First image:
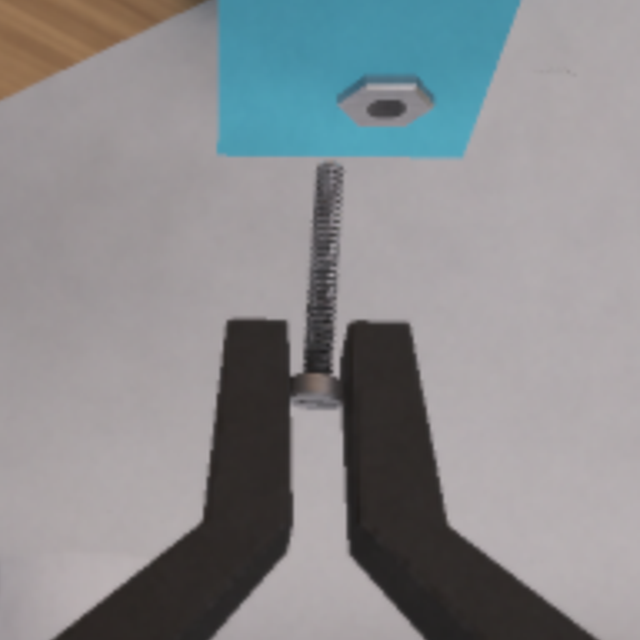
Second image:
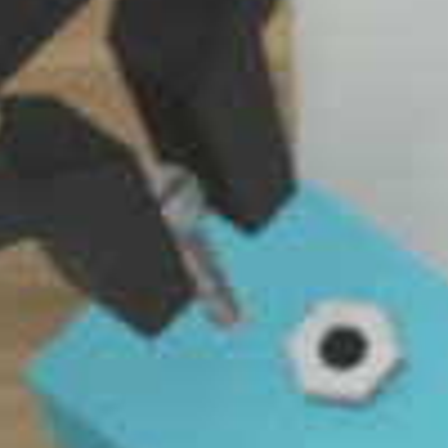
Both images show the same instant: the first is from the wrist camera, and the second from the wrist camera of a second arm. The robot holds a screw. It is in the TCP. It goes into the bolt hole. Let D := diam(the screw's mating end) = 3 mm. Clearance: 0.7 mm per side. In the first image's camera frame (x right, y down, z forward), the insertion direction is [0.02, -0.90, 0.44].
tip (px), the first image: (330, 167)
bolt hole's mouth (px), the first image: (386, 109)
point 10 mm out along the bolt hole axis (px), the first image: (390, 193)
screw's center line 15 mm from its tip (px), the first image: (321, 306)
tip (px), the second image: (227, 318)
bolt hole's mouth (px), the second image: (343, 347)
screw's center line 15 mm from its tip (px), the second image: (191, 246)
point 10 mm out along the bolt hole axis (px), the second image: (329, 294)
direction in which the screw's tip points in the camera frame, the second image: [0.10, 0.41, 0.91]
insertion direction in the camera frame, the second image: [0.06, 0.47, 0.88]
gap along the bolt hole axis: 10 mm
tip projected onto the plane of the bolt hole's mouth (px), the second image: (243, 368)
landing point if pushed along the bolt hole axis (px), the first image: (327, 84)
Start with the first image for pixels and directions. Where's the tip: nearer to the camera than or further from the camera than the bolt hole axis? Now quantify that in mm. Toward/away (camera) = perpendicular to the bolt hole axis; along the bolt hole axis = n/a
6 mm nearer
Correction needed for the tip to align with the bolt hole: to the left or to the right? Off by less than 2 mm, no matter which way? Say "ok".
right
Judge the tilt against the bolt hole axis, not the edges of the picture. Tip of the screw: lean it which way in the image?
Left
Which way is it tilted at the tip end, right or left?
right
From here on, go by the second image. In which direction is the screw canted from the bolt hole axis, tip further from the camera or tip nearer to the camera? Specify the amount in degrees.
3 deg further
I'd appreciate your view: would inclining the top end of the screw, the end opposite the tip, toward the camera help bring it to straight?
No
